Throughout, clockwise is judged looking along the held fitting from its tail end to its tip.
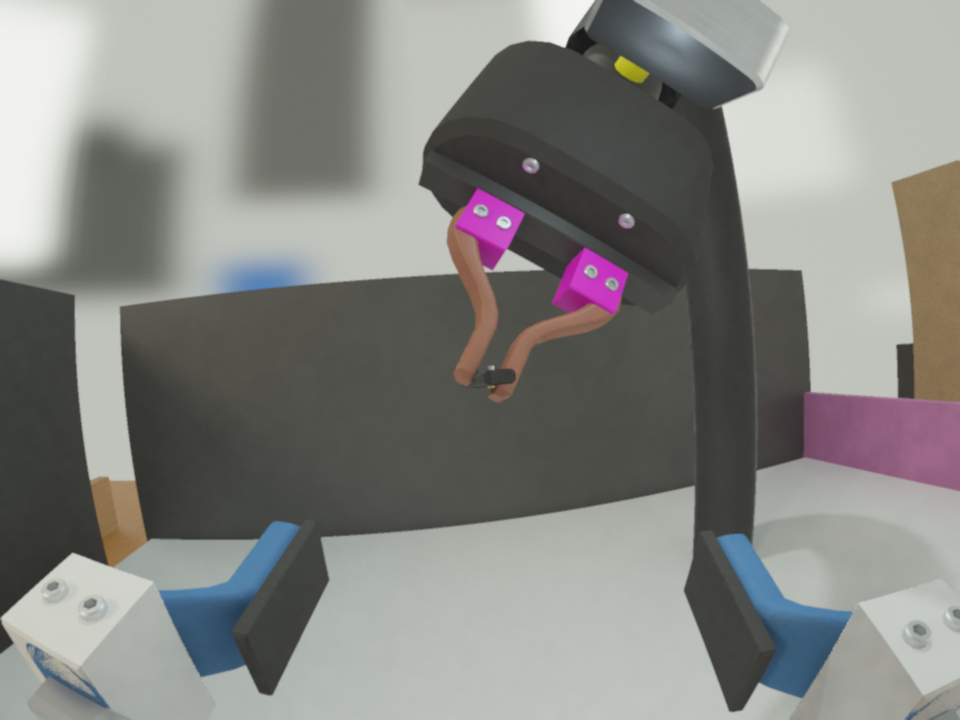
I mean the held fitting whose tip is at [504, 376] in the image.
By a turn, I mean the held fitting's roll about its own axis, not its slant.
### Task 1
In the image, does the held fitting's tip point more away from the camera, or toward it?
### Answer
toward

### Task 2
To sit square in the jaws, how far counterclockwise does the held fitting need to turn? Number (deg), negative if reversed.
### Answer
+32
